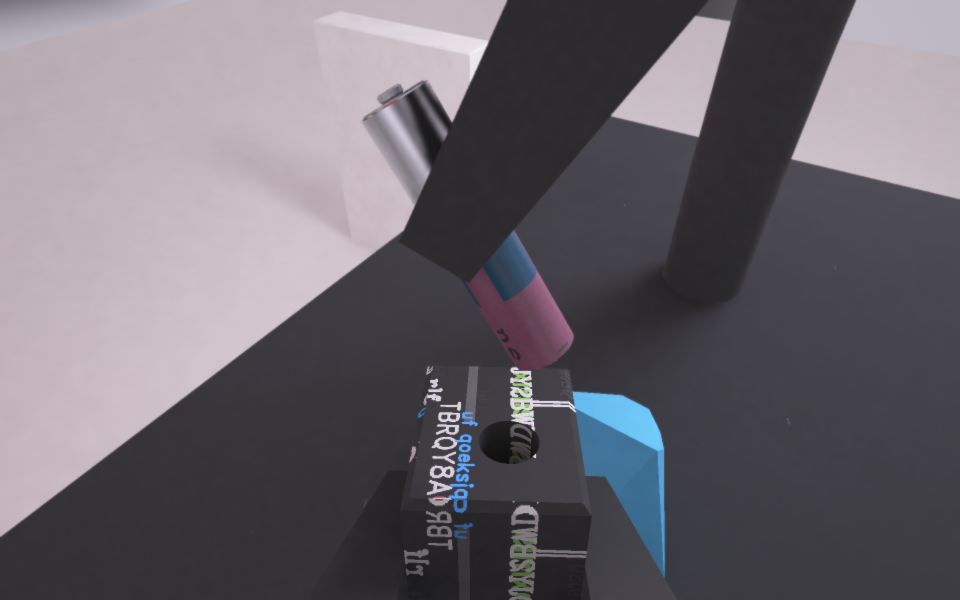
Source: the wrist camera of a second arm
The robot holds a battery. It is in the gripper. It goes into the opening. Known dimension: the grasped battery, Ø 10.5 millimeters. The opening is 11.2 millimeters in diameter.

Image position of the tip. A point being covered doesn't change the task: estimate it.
[544, 350]

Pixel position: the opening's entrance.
[509, 441]

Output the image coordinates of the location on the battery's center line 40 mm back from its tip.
[409, 125]

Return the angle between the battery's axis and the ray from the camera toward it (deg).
62°

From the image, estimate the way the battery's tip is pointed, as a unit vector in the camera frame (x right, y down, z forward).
[0.50, 0.79, 0.35]

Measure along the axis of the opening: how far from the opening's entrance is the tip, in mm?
23 mm

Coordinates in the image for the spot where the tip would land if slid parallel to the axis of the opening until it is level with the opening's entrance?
[537, 454]

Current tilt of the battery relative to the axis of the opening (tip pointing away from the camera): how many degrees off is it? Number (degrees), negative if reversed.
-3

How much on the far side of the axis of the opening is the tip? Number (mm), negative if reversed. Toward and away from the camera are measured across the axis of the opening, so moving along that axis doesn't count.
-3

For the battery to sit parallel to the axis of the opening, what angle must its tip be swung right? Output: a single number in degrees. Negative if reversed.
-30
